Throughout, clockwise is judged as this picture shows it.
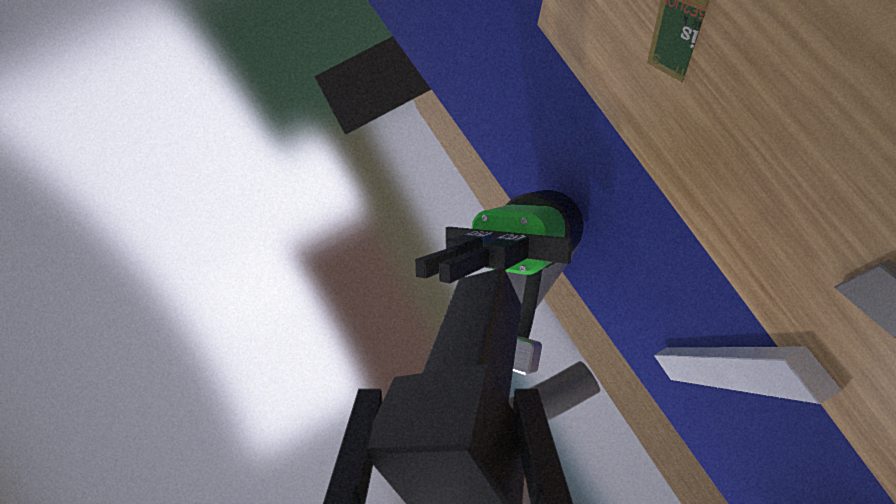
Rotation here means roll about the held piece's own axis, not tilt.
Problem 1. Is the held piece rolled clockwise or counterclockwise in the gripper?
counterclockwise
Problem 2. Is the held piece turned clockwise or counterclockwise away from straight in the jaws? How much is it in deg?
counterclockwise, 27°
